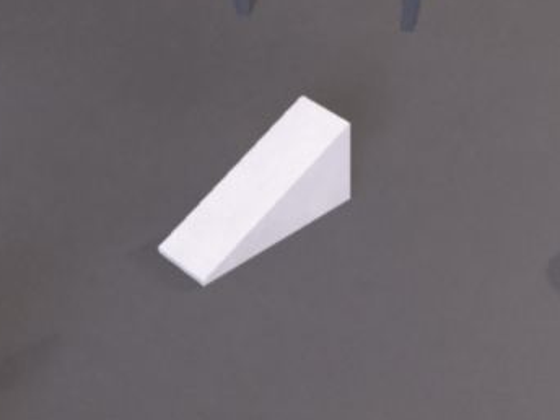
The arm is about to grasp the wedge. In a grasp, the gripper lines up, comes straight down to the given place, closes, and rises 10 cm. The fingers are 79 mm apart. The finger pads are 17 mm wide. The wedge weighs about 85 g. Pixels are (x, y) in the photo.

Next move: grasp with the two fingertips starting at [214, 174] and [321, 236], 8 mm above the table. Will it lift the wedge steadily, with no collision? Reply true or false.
true
